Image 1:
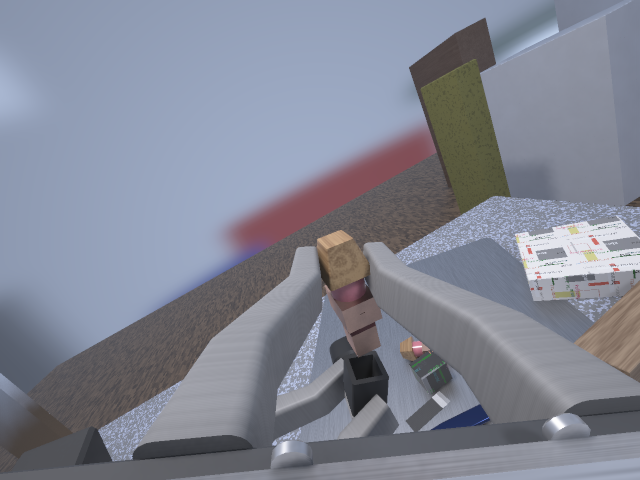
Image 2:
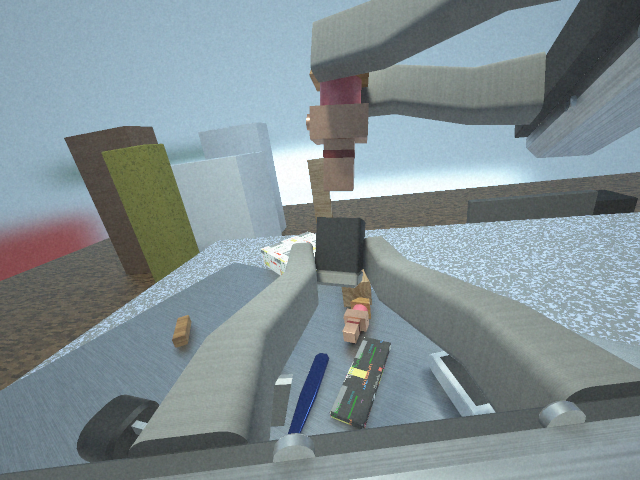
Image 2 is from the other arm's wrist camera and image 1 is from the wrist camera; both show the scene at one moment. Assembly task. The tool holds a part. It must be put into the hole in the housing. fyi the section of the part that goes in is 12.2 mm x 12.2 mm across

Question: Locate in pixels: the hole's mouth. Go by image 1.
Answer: [365, 366]
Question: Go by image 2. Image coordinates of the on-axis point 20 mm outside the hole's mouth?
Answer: [344, 173]
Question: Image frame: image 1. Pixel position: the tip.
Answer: [363, 343]
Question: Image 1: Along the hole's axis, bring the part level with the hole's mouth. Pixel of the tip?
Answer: [363, 363]
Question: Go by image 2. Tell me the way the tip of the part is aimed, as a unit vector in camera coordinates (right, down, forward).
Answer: [0.01, 0.98, 0.21]
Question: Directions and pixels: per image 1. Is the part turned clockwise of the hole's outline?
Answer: No.
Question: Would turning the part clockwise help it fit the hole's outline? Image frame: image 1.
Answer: Yes.
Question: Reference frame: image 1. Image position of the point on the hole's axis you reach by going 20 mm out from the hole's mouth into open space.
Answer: [365, 333]
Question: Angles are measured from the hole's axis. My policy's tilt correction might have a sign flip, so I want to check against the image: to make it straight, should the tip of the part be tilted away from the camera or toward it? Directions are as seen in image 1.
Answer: The tip should be tilted toward the camera.
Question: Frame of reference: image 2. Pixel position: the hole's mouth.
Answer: [342, 219]
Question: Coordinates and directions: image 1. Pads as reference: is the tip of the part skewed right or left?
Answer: right
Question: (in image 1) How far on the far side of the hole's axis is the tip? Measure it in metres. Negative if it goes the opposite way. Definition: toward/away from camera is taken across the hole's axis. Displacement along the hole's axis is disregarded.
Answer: 0.0018
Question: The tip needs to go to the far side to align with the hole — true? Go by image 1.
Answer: no
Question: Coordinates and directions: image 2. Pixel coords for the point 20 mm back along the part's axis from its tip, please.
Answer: [339, 141]
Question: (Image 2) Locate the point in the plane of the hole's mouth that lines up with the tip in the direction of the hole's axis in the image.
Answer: [337, 219]
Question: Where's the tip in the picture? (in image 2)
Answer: [339, 190]
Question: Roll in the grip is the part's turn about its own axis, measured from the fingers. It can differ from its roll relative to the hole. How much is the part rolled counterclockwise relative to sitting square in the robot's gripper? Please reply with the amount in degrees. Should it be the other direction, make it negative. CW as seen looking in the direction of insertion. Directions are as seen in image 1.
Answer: 14
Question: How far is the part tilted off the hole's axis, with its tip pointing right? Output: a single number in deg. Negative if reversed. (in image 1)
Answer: 13
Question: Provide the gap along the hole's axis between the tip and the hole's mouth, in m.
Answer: 0.0125
